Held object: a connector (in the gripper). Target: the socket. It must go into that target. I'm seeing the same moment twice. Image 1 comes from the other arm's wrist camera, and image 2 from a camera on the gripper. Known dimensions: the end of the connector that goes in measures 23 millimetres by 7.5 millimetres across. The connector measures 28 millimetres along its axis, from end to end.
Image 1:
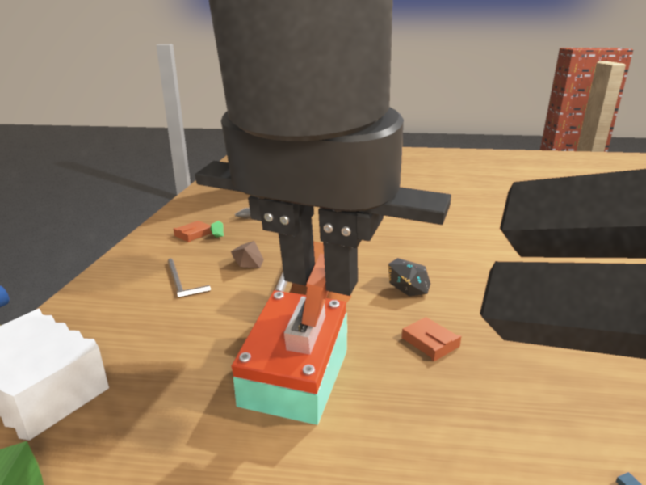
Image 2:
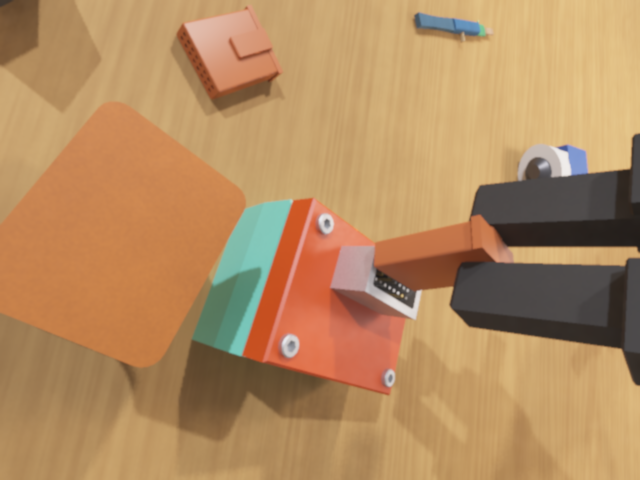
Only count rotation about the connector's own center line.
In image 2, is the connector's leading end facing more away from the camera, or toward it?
Away
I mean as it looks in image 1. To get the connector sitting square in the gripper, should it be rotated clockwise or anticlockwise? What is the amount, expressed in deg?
Clockwise, 8°
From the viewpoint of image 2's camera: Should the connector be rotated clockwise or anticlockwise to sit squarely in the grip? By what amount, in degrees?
Clockwise, 8°
